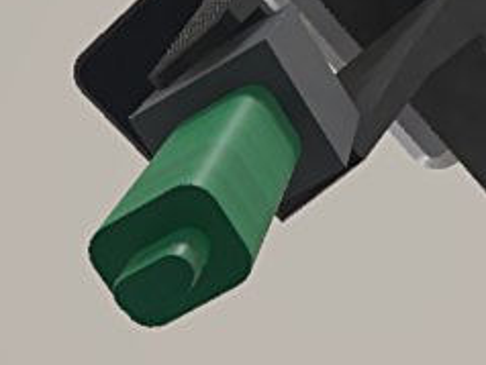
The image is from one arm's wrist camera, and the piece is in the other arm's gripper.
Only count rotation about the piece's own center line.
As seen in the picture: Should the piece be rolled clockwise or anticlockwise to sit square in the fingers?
Anticlockwise
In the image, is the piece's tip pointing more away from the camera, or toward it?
Toward
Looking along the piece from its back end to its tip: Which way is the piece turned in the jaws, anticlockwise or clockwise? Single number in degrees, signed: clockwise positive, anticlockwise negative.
-10
